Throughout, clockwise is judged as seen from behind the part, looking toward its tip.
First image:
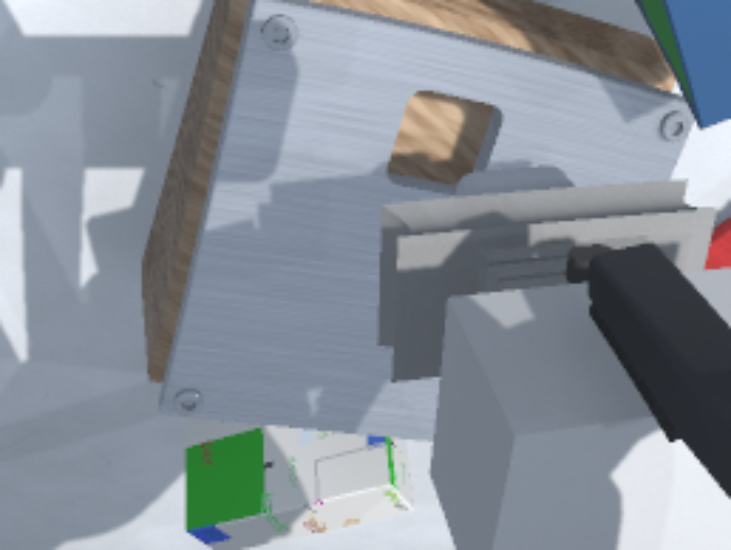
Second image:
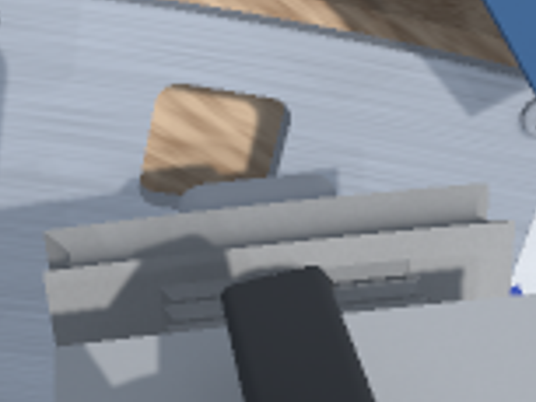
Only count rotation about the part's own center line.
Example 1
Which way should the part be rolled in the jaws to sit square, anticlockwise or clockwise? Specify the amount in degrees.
Anticlockwise, 9°

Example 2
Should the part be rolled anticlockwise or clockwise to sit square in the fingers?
Anticlockwise
